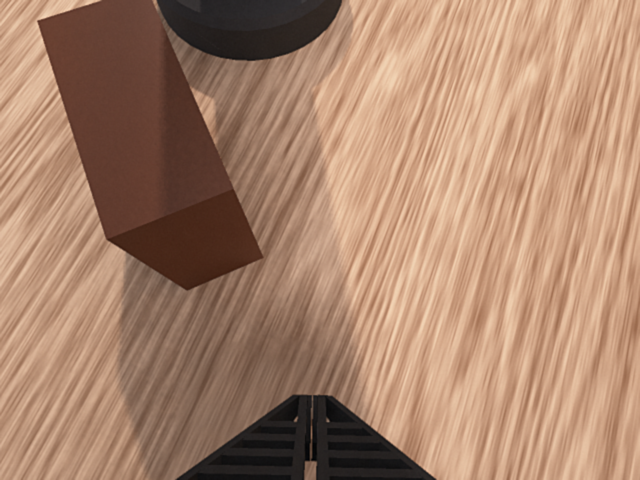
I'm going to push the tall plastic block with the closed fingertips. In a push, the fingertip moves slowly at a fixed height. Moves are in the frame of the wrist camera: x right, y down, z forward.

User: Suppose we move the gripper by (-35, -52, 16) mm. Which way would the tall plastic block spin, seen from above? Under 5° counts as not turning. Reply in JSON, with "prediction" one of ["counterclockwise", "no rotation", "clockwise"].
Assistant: {"prediction": "no rotation"}
